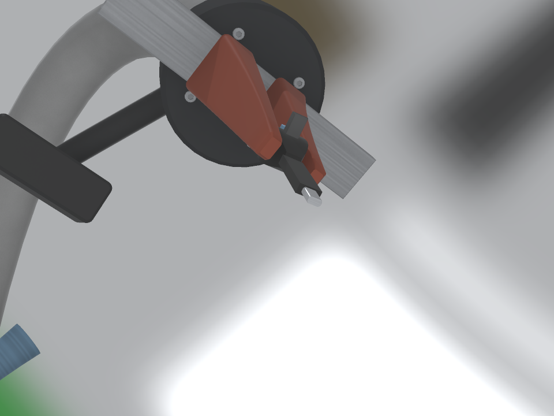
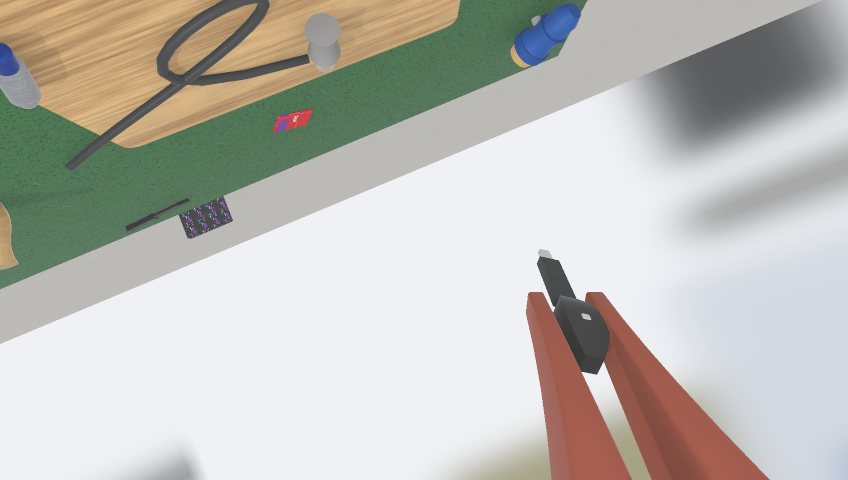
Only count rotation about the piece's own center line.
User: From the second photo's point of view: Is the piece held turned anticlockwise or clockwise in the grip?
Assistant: Clockwise

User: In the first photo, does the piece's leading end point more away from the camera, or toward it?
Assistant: Toward

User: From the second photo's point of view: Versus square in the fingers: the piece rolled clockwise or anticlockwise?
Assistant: Clockwise
